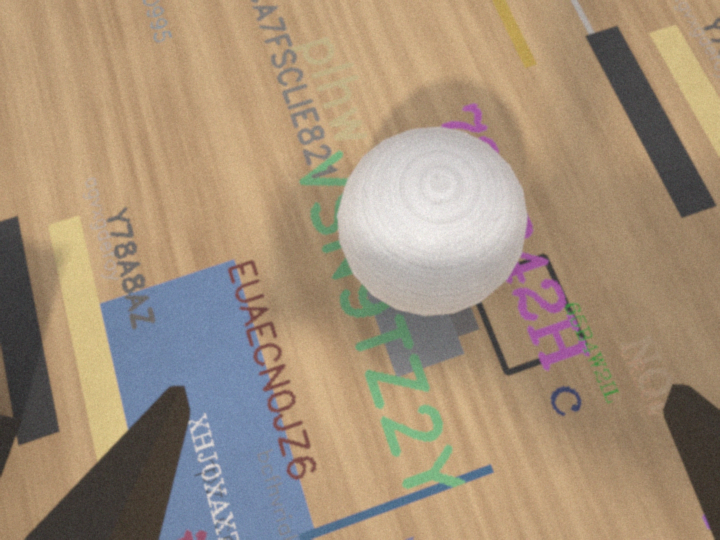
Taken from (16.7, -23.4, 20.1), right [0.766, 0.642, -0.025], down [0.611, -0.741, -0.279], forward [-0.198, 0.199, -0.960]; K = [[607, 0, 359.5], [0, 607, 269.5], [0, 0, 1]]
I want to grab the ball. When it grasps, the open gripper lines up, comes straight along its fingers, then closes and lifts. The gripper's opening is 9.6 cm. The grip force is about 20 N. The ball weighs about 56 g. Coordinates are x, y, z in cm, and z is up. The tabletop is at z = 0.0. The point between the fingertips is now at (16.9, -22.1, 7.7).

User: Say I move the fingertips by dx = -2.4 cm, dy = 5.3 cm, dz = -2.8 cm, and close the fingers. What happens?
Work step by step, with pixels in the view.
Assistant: Open fingertips: (290, 196) and (648, 192)
Their height above the table: 4.9 cm
Way in: clear.
The fingers overlap it by 1.2 cm from their tips.
They meet a corner or a slope.
That's too steep for friction to hold.
Answer: It slips out of the fingers as they lift.
